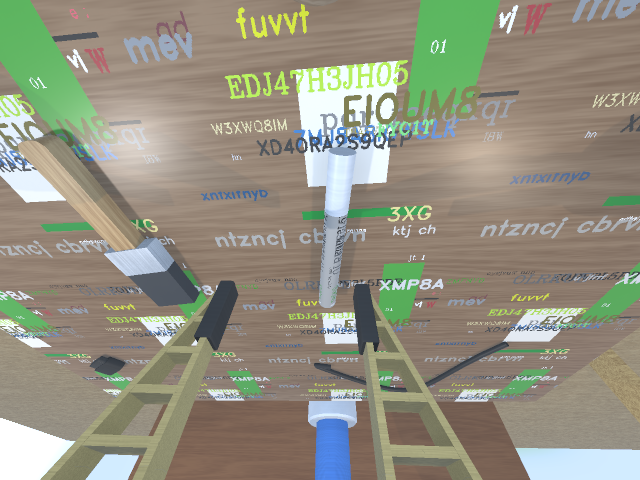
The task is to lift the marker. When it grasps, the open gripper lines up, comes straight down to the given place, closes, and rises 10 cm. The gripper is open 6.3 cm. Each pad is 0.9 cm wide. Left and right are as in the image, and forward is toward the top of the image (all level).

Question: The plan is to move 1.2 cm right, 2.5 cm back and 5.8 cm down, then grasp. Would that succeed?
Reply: Yes

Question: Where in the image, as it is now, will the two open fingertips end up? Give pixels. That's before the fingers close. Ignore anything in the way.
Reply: (281, 252) and (359, 254)
